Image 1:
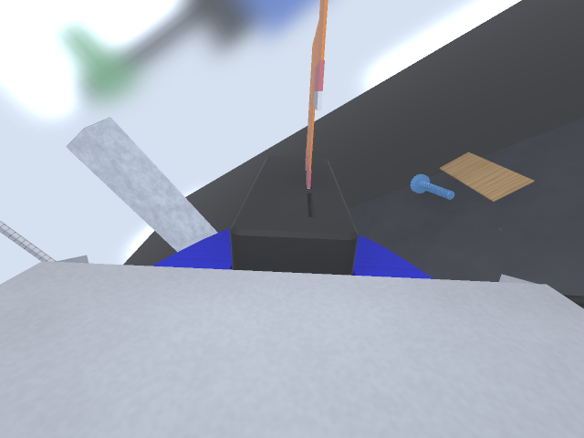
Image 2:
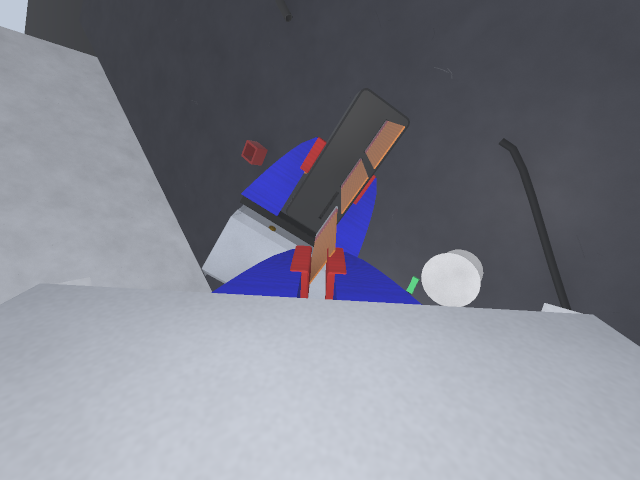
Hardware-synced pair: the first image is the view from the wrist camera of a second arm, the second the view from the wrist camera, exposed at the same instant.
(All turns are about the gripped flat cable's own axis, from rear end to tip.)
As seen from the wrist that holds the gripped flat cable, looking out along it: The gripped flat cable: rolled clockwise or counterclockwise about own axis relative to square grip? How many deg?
Clockwise, 30 deg
